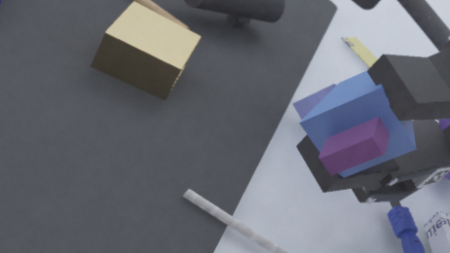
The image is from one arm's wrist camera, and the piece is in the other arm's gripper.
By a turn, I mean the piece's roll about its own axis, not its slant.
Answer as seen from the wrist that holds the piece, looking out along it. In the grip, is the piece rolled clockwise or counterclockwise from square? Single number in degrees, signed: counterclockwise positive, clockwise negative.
22
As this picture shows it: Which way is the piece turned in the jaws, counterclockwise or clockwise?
Clockwise
